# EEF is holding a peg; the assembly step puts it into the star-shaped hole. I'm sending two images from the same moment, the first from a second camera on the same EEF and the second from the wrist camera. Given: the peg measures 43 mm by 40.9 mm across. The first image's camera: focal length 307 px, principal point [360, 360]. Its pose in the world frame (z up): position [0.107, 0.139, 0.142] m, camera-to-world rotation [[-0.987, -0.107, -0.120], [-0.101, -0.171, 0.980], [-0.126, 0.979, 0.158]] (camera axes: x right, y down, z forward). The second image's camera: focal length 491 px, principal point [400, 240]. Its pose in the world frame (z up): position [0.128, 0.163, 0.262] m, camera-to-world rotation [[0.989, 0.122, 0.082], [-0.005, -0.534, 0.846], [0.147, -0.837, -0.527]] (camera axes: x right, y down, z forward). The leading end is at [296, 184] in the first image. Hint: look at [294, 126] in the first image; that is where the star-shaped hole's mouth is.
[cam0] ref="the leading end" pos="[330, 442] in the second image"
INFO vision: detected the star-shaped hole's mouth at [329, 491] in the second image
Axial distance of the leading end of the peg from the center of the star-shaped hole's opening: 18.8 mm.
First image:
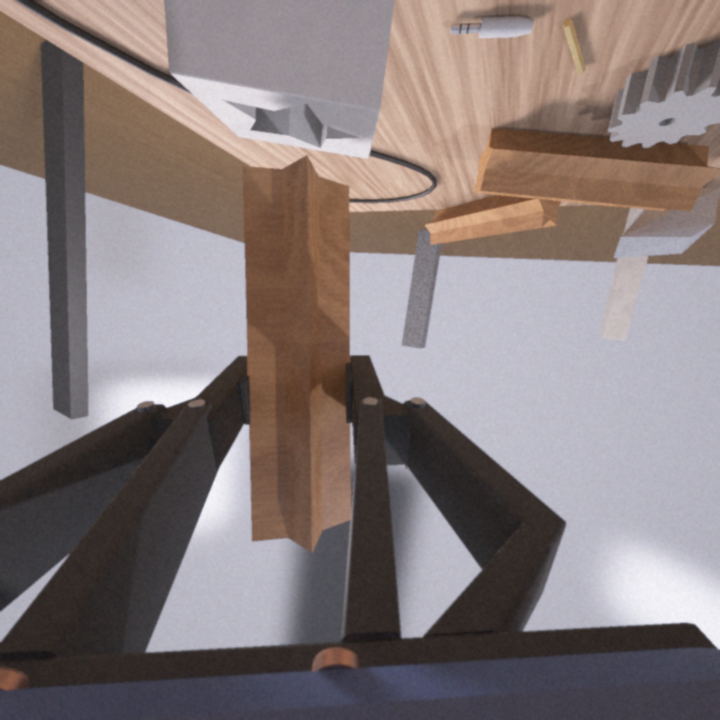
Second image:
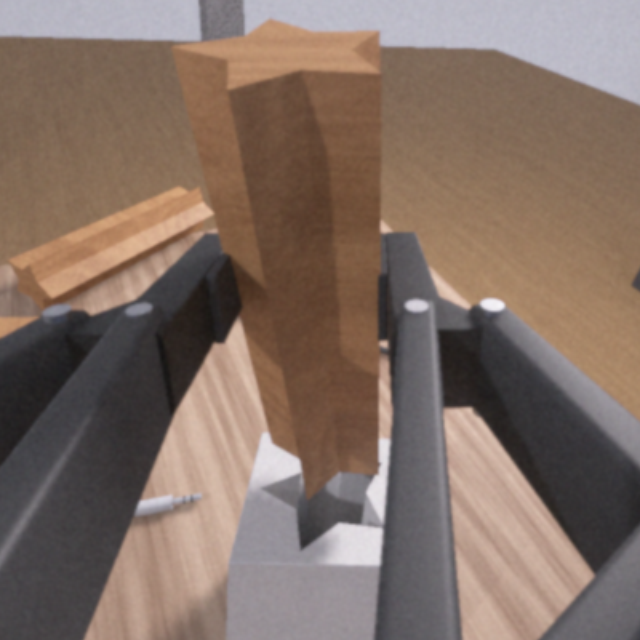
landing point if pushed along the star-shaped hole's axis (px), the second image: [326, 479]
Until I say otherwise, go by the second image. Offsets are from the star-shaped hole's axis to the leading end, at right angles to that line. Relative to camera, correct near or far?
Near
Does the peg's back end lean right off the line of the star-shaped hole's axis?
no
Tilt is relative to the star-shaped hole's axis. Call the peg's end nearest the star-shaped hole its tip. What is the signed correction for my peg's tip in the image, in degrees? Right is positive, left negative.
-6°
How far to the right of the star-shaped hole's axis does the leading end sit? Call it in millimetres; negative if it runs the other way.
-1.4
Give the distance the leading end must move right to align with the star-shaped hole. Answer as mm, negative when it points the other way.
1.4
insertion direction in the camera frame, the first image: [0.14, -0.92, -0.36]
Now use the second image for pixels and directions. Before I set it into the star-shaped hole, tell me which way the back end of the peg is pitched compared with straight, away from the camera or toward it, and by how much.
Toward the camera by 18°
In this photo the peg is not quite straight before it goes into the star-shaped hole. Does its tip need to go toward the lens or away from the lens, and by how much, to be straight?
Toward the lens, 18°
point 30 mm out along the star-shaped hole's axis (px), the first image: [289, 211]
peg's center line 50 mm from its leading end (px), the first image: [298, 303]
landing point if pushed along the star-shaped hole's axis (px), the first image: [299, 131]
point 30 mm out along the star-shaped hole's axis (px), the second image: [336, 429]
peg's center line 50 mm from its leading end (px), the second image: [322, 360]
